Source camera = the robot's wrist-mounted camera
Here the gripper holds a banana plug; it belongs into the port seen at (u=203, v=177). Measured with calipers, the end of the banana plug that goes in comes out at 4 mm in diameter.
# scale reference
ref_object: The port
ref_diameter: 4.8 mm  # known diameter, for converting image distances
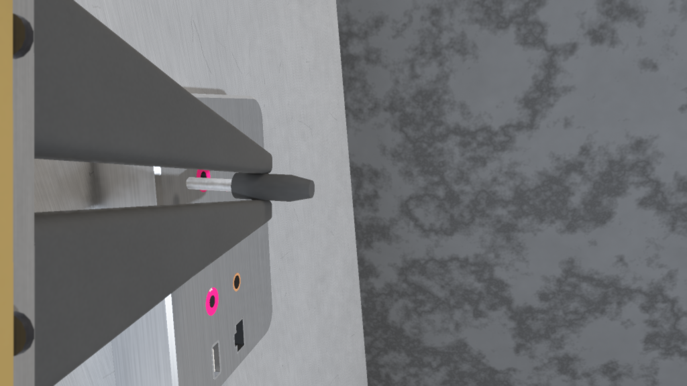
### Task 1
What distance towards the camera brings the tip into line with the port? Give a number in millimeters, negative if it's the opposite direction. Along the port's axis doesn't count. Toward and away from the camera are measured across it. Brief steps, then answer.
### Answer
Tip at x=188, y=183, port at x=203, y=177
Gap along the axis ≈ 4.1 mm
Pushed straight in, it lands at x=176, y=183
Its miss has a component of 26.7 px towards the camera
Scale that way ≈ 1.41 px/mm
Offset = 26.7 / 1.41 = 18.9 mm
=> -18.9
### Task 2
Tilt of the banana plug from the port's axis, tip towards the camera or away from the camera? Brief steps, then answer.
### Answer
Tip at x=188, y=183
30 mm back along its center line: x=271, y=187
If it were straight, that would be at x=273, y=183
The difference has a component of 1.8 px towards the camera
At about 1.09 px/mm, that's 1.8 / 1.09 = 1.7 mm
Its back end leans asin(1.7 / 30) = 3° that way, so its tip points away from the camera
=> Away
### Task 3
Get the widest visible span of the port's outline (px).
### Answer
13 px
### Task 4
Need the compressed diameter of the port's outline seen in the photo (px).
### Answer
6 px
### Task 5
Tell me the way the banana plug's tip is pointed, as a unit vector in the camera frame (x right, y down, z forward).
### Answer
[-0.96, -0.05, 0.27]
